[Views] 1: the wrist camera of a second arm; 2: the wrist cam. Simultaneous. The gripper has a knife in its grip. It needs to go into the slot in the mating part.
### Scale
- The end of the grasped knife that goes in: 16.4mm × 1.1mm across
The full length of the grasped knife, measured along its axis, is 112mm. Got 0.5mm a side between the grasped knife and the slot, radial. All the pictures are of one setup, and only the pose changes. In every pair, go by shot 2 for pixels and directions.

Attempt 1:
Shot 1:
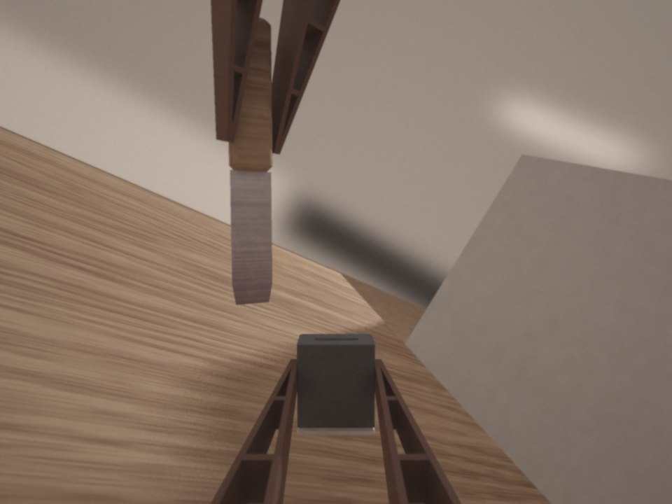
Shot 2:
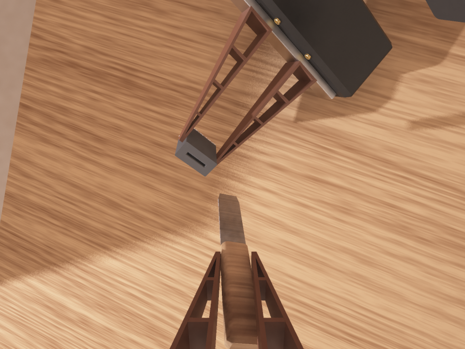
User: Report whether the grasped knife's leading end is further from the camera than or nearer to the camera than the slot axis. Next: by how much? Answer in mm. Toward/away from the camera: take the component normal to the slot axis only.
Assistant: further, 24 mm
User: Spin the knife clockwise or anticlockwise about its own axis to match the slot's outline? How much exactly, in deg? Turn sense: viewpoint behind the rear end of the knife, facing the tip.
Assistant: clockwise, 27 deg
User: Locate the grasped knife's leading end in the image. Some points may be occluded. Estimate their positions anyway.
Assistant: (228, 195)
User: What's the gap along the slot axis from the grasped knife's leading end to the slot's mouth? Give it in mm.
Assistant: 14 mm

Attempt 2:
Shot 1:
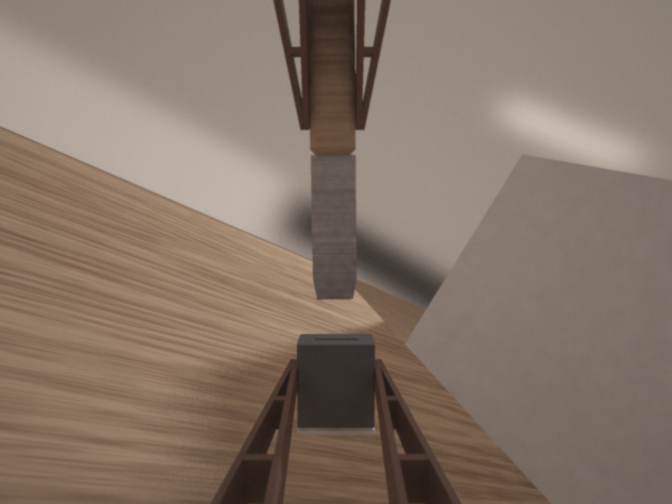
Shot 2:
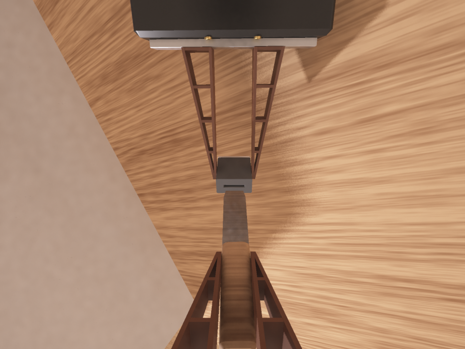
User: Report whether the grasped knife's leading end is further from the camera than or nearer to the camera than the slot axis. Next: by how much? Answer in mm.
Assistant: nearer, 10 mm
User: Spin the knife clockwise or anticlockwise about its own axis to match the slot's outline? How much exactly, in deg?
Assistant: 0 deg
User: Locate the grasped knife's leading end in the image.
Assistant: (234, 191)
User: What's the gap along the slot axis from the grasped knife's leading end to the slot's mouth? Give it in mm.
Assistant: 18 mm

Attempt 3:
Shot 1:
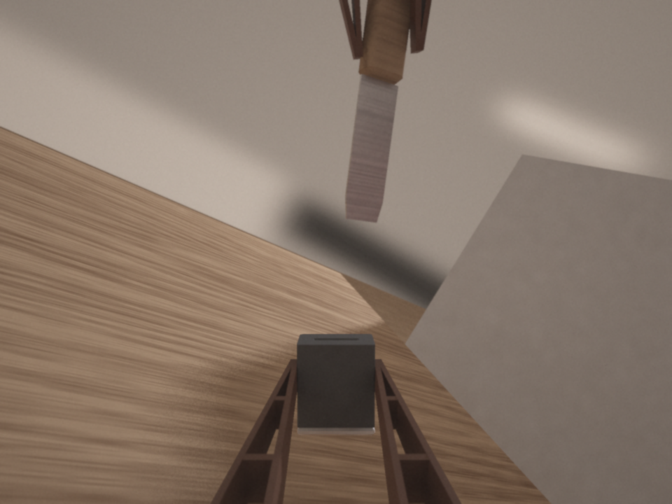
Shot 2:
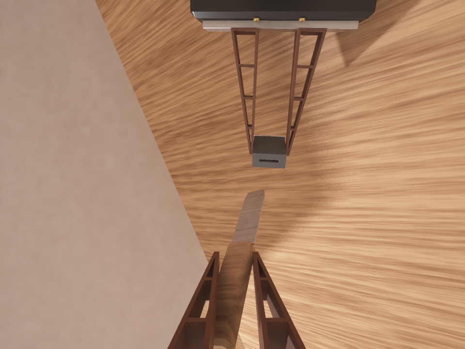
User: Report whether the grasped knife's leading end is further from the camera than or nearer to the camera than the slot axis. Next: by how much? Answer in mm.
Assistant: nearer, 4 mm
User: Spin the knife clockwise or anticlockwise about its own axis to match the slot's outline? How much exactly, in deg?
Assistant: clockwise, 26 deg
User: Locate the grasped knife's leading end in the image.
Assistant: (256, 191)
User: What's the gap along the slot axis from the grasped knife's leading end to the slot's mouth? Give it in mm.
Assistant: 48 mm

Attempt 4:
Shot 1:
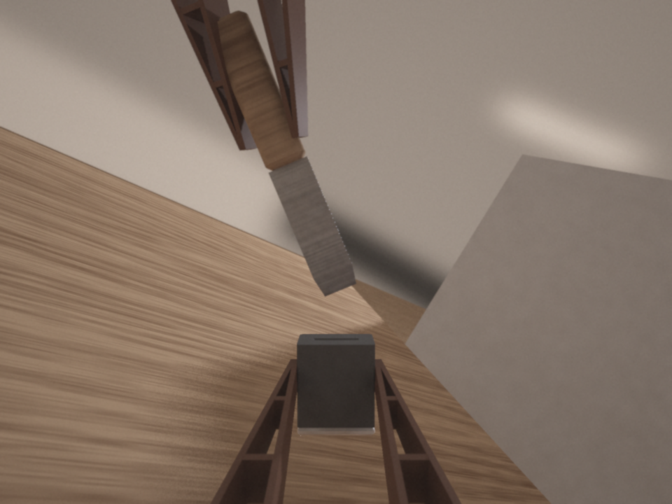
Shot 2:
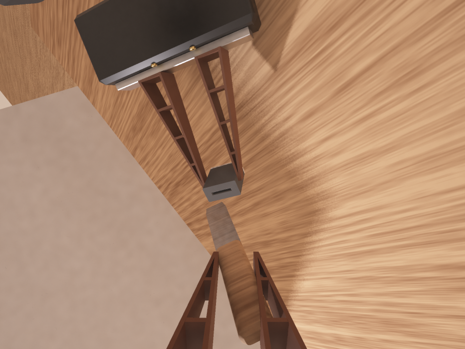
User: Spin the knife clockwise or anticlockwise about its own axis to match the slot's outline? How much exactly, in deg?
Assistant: anticlockwise, 1 deg
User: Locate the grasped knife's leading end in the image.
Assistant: (214, 205)
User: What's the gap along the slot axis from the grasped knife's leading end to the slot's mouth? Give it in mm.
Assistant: 20 mm

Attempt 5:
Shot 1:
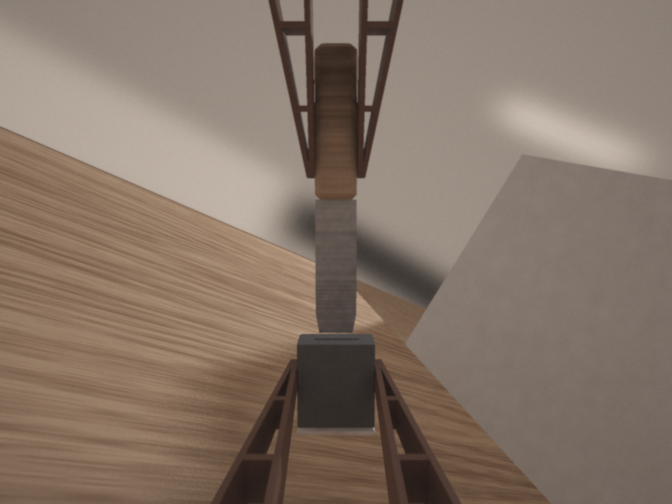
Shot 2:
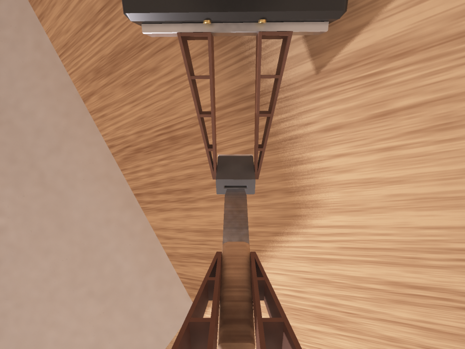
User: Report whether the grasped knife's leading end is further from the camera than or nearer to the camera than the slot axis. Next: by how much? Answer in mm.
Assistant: 0 mm
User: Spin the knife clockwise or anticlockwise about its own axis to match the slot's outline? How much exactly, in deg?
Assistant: 0 deg
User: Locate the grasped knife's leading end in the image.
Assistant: (235, 189)
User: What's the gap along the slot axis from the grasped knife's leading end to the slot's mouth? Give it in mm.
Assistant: 3 mm
